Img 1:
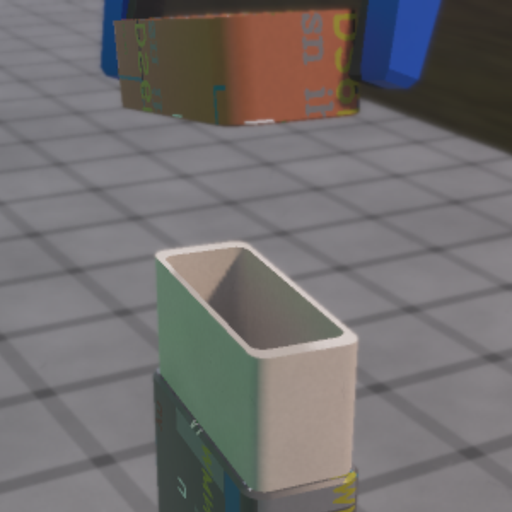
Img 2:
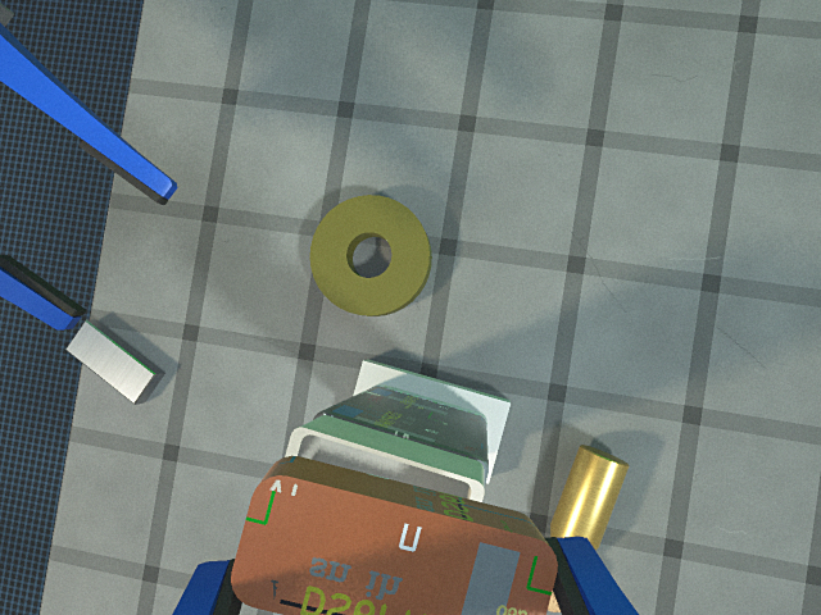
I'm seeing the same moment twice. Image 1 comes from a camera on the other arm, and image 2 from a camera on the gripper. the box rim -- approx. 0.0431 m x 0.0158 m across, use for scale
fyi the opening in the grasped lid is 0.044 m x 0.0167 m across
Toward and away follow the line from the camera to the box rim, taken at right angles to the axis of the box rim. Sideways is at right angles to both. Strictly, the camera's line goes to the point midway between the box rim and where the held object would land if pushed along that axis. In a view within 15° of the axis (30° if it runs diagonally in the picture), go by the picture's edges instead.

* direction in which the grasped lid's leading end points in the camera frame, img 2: [-0.04, 0.01, 1.00]
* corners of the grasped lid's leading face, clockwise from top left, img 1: [115, 107], [233, 96], [372, 114], [227, 128]
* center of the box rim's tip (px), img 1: [248, 293]
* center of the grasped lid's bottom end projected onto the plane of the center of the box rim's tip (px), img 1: [231, 275]
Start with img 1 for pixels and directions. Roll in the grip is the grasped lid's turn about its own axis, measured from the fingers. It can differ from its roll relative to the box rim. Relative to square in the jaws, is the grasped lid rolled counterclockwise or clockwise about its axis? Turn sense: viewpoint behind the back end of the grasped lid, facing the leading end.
clockwise
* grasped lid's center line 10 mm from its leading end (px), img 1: [225, 36]
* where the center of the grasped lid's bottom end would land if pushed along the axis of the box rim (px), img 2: [411, 501]
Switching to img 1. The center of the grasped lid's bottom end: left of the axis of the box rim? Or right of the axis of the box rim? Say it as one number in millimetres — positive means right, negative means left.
-3
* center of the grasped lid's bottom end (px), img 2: [394, 540]
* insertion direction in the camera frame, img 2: [0.12, 0.05, 0.99]
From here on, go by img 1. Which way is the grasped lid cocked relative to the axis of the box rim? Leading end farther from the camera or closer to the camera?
closer
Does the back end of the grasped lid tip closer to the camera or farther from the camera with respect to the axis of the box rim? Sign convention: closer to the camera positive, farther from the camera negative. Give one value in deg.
-9
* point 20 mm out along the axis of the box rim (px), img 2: [359, 517]
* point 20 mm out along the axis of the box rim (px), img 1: [249, 158]
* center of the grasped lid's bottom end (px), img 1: [231, 110]
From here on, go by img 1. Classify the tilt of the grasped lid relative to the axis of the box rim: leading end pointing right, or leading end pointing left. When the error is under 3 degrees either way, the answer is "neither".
right
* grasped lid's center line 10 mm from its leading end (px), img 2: [395, 564]
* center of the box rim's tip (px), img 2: [378, 489]
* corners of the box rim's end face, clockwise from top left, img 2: [293, 424], [487, 483], [466, 557], [274, 494]
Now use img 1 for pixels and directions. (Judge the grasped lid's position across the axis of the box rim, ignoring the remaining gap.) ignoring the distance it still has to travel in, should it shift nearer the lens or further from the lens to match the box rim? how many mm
nearer the lens, 7 mm
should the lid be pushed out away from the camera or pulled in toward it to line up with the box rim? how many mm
pulled in toward the camera, 7 mm
